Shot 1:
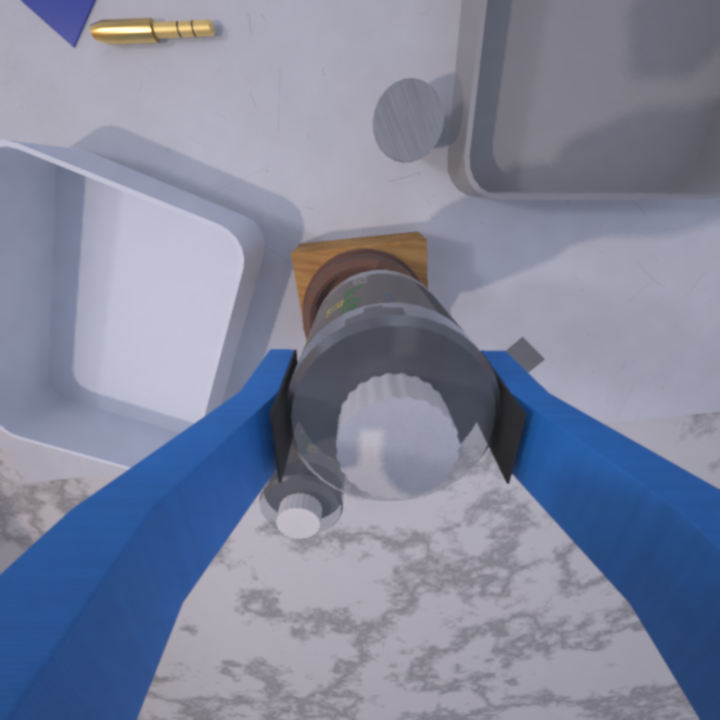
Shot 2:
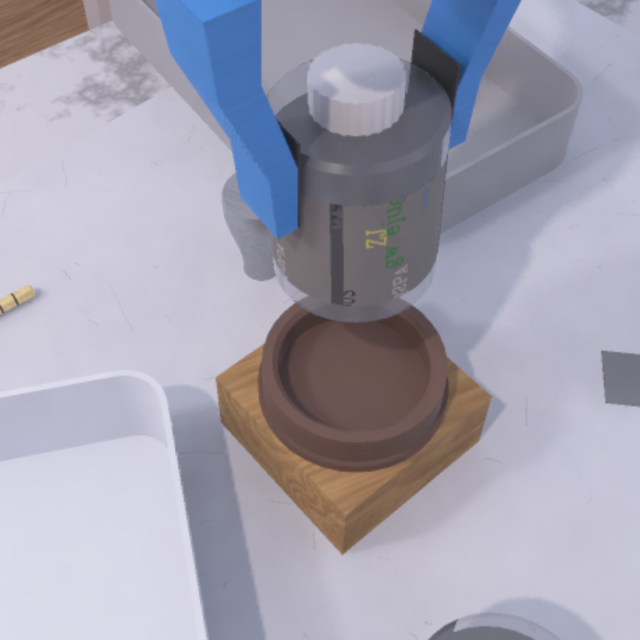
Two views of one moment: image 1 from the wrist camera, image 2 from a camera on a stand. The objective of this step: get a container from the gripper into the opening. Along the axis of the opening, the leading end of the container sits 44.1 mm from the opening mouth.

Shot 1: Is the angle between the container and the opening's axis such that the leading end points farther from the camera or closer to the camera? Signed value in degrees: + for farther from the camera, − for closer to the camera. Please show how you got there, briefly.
Leading end at [379, 335]
50 mm back along its center line: [387, 386]
If it were straight, that would be at [387, 395]
The difference has a component of 8.2 px closer to the camera
At about 2.73 px/mm, that's 8.2 / 2.73 = 3.0 mm
Its tail end leans asin(3.0 / 50) = 3° that way, so its leading end points farther from the camera
Answer: 3

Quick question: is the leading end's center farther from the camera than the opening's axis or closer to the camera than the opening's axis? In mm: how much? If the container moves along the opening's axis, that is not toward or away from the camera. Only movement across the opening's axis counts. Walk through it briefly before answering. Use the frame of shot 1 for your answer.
Shot 1: leading end at [379, 335], opening at [365, 322]
Shot 2: leading end at [354, 262], opening at [354, 359]
Let g be the gap along the axis, d the offset away from shot 1's camera, and s the offset to the right in shot 1
s ≈ 6.5 mm
In shot 1 it looks 5.8 mm out along the axis: 0.35 g + 0.94 d - 0.04 s = 5.8
In shot 2 it looks 34.0 mm out along the axis: 0.55 g - 0.58 d + 0.6 s = 34.0
Solving: g = 44.2 mm, d = -10.0 mm
Answer: closer, 10.0 mm

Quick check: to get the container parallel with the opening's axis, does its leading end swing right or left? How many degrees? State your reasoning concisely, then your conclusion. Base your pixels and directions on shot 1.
Leading end at [379, 335]
50 mm back along its center line: [387, 386]
If it were straight, that would be at [387, 395]
The difference has a component of 0.9 px right
At about 3.19 px/mm, that's 0.9 / 3.19 = 0.3 mm
Its tail end leans asin(0.3 / 50) = 0° that way
Answer: 0°
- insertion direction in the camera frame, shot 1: [0.00, -0.44, 0.90]
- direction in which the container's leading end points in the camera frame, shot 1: [0.00, -0.39, 0.92]
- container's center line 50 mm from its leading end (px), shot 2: [355, 156]
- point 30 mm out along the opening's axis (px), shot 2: [358, 313]
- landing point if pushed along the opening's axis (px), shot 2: [349, 334]
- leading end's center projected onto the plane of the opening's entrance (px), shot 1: [375, 304]

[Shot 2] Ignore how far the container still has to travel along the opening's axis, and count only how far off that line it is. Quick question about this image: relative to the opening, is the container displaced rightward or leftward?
It's displaced leftward.

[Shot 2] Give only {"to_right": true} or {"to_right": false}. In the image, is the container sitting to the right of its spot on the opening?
{"to_right": false}
